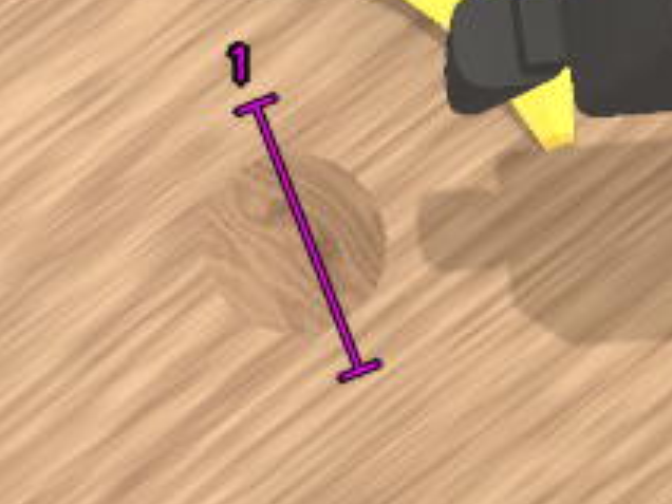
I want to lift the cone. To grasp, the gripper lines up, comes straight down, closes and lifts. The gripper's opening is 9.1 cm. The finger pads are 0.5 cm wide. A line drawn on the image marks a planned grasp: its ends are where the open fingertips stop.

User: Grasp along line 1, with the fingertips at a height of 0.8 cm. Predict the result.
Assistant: It slips out of the fingers as they lift.
